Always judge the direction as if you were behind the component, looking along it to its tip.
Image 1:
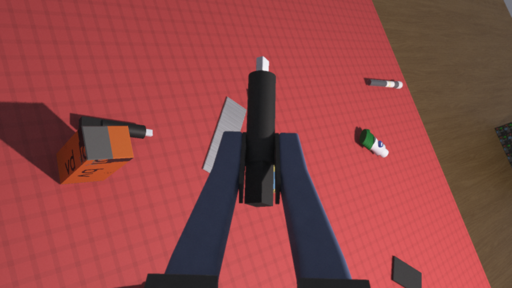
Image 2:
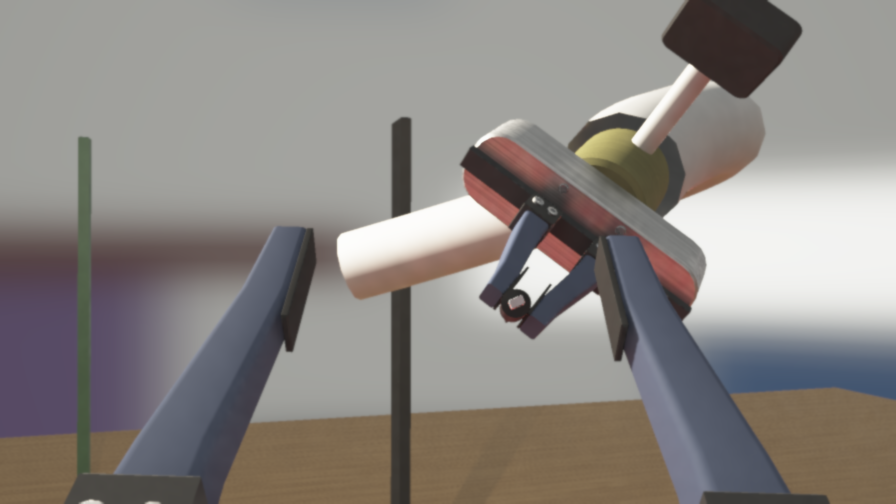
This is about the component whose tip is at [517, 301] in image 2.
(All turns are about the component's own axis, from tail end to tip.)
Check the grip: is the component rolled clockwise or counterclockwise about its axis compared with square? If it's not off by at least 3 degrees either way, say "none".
Counterclockwise
